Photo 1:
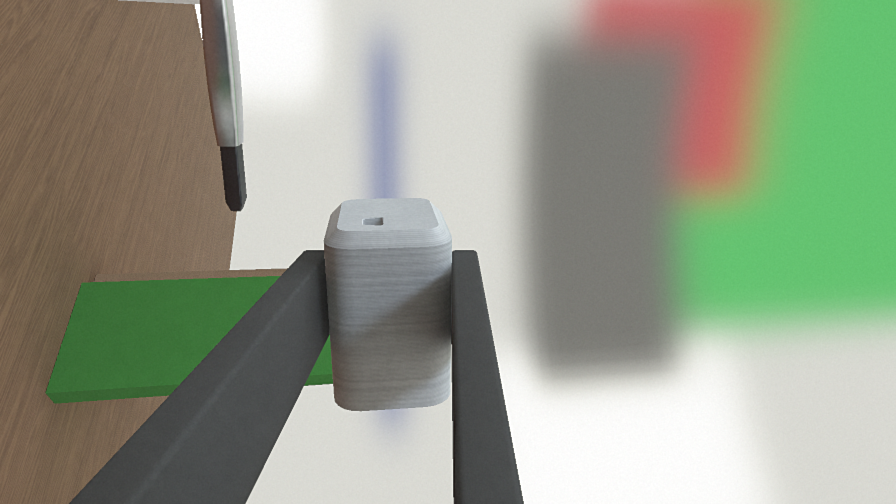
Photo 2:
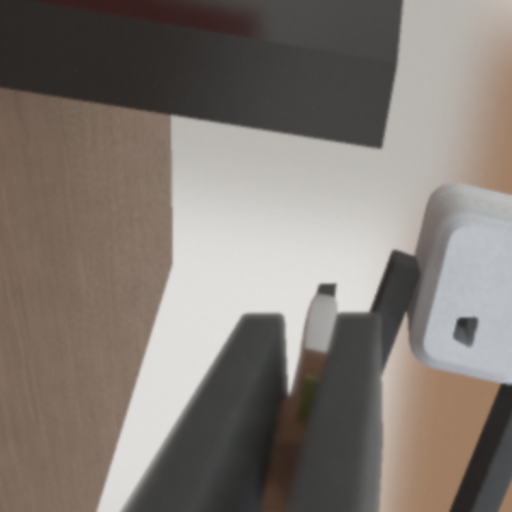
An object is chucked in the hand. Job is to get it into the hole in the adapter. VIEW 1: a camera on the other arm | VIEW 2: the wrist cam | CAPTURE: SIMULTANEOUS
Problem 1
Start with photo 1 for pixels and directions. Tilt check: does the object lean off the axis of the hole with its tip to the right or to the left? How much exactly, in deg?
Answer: Left, 1.1 degrees
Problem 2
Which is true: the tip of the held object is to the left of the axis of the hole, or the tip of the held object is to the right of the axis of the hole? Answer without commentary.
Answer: Left
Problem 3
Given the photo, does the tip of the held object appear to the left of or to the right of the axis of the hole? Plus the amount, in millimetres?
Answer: Left, 23.8 mm
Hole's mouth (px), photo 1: (372,221)
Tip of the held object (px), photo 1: (237,209)
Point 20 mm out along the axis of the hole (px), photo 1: (368,109)
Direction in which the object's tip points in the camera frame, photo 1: [-0.03, 0.95, 0.32]
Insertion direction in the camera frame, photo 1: [-0.01, 0.95, 0.33]
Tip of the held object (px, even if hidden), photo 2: (325,292)
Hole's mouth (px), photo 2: (464,330)
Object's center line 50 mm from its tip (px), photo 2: (306,402)
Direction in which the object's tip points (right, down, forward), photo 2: [-0.04, -0.28, 0.96]
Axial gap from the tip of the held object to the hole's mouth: 2.3 mm
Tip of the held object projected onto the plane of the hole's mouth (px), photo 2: (326,289)
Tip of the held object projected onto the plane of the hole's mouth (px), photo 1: (238,222)
